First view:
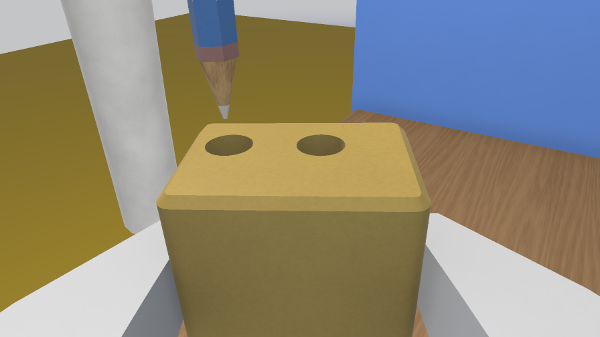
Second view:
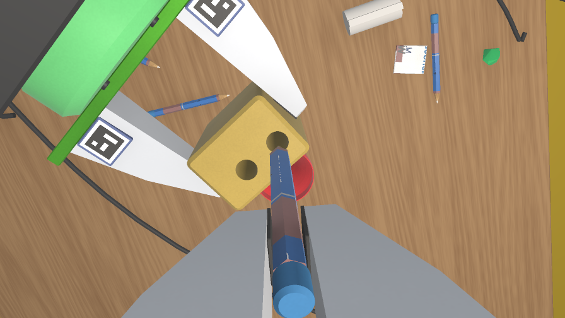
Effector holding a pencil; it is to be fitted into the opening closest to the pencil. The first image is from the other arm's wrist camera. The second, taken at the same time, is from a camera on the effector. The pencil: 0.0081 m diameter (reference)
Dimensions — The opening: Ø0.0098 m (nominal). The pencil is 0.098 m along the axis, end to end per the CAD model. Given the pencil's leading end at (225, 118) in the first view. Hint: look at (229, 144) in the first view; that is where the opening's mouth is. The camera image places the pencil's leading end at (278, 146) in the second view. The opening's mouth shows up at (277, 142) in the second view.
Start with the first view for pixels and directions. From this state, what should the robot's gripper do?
It's lined up and straight, so guide it straight in.
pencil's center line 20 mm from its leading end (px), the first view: (211, 12)
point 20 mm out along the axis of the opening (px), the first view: (216, 45)
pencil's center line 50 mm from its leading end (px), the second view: (283, 198)
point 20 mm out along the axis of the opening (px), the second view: (278, 157)
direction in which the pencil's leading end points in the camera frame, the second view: [-0.04, -0.34, 0.94]
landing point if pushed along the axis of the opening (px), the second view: (278, 142)
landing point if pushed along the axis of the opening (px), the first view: (228, 143)
